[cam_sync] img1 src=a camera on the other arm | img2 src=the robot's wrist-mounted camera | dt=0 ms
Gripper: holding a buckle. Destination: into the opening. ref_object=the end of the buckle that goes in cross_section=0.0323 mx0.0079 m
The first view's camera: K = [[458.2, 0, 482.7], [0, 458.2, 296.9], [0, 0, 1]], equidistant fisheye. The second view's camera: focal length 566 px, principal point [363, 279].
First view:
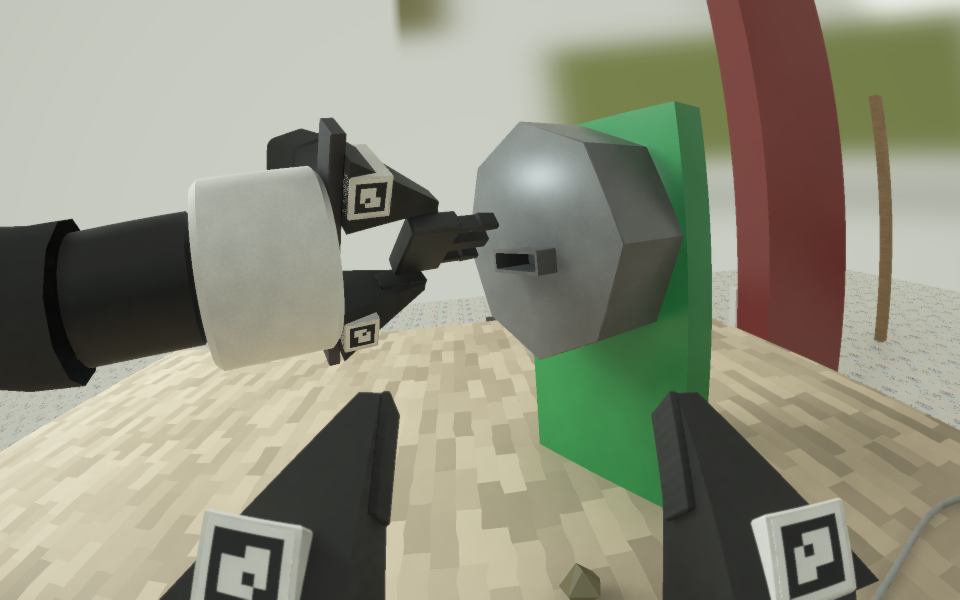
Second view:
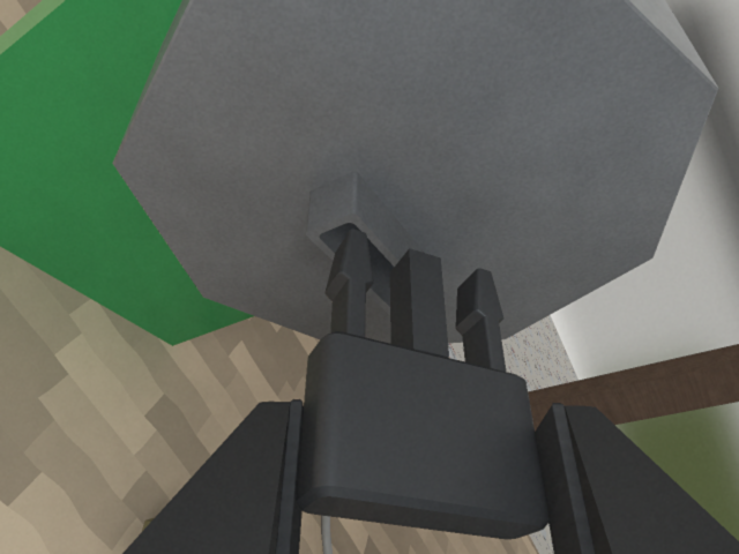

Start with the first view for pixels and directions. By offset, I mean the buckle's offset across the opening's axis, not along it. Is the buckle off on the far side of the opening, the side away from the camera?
Yes
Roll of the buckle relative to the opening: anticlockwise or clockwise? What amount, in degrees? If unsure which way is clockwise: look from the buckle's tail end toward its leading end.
34° anticlockwise
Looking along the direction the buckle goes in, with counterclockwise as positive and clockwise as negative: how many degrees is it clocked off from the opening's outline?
34°
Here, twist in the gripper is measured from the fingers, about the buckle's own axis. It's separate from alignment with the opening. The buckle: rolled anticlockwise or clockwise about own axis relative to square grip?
clockwise
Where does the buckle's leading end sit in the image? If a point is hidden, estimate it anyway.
[484, 236]
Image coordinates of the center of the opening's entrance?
[514, 262]
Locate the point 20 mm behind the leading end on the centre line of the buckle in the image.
[448, 240]
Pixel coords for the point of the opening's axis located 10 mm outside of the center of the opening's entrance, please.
[497, 264]
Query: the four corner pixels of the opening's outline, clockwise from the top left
[495, 252], [534, 254], [535, 272], [496, 268]
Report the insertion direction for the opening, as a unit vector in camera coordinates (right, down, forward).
[0.85, -0.17, 0.51]
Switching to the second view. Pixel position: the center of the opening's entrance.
[376, 271]
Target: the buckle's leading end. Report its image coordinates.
[414, 263]
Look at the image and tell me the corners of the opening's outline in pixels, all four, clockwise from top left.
[316, 235], [351, 220], [427, 303], [396, 313]
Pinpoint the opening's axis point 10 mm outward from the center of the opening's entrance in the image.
[376, 309]
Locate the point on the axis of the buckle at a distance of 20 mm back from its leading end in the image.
[419, 358]
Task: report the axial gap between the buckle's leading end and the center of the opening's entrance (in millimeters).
9.9
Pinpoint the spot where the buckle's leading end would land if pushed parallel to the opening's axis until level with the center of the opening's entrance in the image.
[412, 224]
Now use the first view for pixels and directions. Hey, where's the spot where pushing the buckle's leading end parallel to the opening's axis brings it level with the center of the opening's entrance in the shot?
[500, 234]
